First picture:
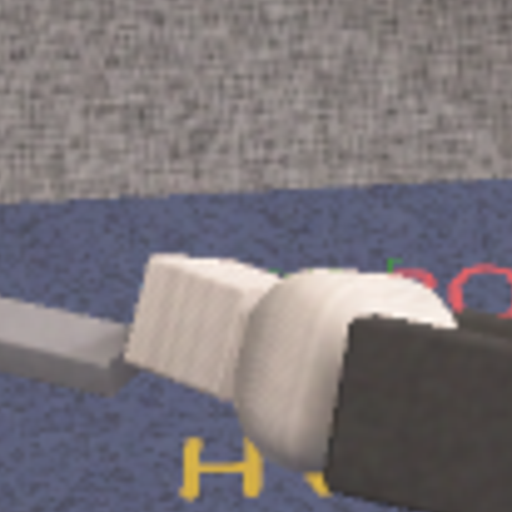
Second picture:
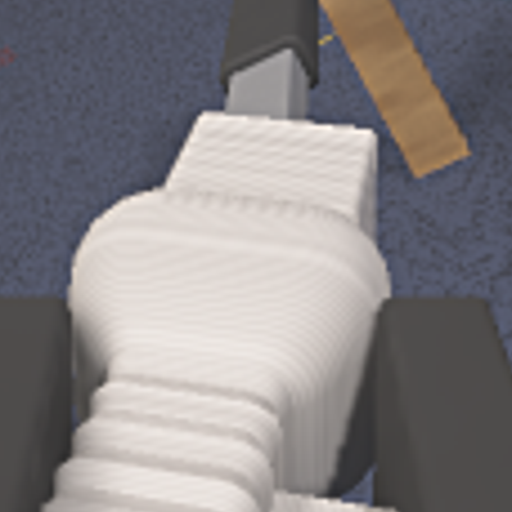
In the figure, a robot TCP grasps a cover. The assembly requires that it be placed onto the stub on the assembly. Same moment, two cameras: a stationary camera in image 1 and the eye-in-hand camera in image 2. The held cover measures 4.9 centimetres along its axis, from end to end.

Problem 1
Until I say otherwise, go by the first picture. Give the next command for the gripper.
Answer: Tilt the cover's tail end 6.5 degrees up in the image and 8.4 degrees away from the camera, pivoting on its leading end. Roll it 28.3 degrees counterclockwise, as seen from its tail end. Shift the cover 7 mm down in the image and 2 mm towards the camera. Then push it straight on.
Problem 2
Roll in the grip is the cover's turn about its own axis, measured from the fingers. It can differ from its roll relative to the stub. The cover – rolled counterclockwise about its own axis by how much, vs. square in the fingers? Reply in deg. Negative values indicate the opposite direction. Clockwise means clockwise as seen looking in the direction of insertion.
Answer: 0.7
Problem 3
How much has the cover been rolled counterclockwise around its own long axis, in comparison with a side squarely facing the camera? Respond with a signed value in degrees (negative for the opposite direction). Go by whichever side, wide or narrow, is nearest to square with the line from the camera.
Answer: 10.0
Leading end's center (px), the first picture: (179, 311)
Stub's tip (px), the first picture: (128, 364)
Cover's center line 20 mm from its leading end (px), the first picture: (321, 363)
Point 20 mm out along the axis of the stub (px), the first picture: (287, 401)
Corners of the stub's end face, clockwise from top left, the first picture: (106, 364), (146, 327), (149, 363), (110, 400)
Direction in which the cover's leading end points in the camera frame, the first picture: [-0.74, -0.29, 0.61]
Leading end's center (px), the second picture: (286, 179)
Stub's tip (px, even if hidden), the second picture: (255, 225)
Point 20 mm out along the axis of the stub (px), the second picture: (243, 345)
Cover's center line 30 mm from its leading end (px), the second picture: (209, 402)
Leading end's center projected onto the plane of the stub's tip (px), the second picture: (287, 161)
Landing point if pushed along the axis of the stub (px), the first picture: (151, 304)
